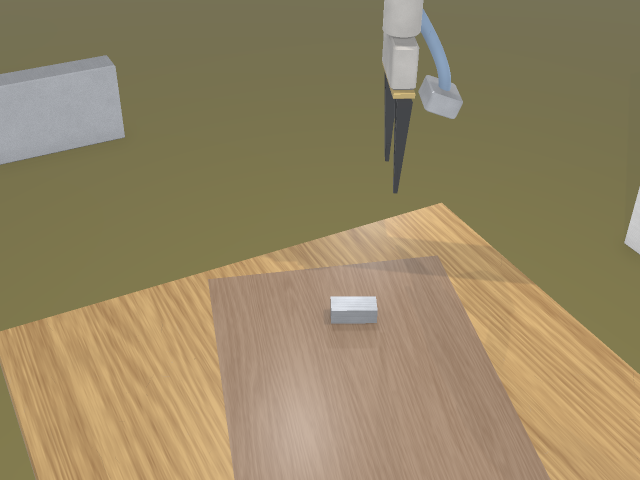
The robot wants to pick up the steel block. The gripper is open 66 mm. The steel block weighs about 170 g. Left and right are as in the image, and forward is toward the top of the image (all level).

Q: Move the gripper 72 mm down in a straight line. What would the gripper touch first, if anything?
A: Nothing
